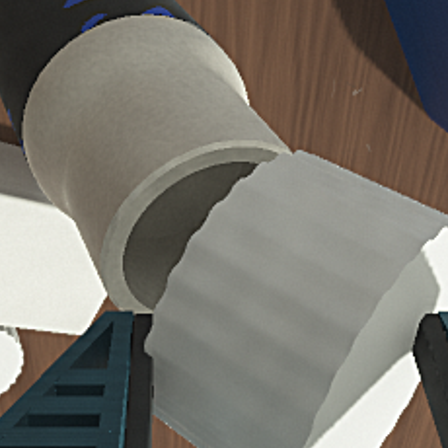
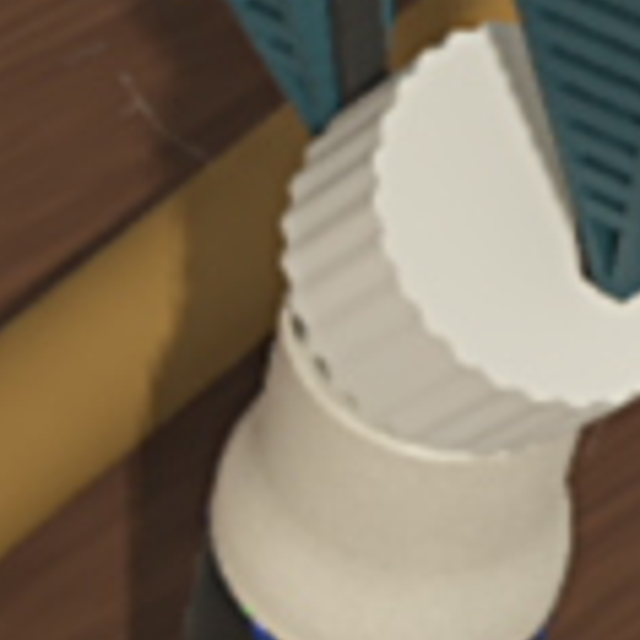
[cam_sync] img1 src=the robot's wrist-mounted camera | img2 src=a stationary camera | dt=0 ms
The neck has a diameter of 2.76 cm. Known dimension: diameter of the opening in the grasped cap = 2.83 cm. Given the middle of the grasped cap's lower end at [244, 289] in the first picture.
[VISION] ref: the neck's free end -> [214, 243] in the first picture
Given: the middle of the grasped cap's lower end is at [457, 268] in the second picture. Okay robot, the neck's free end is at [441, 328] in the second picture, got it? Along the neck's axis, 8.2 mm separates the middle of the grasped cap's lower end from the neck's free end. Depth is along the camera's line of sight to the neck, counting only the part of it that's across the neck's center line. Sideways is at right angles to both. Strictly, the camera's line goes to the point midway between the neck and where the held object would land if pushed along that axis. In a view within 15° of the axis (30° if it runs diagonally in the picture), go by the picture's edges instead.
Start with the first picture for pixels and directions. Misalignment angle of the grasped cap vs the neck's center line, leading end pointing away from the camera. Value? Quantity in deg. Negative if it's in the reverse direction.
-13
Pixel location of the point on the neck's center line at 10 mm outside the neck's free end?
[252, 300]
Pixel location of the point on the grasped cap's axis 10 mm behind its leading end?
[322, 335]
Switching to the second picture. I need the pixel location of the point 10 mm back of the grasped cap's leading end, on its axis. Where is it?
[511, 235]
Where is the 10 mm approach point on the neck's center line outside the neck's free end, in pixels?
[460, 254]
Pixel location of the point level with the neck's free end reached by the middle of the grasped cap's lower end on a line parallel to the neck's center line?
[441, 328]
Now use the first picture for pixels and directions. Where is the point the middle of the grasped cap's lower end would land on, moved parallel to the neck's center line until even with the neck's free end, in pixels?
[214, 244]
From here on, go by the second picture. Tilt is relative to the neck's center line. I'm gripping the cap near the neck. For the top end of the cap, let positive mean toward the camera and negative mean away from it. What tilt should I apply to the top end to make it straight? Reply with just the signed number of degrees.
-17
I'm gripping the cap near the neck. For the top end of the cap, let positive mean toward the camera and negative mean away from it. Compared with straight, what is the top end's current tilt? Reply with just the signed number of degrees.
17
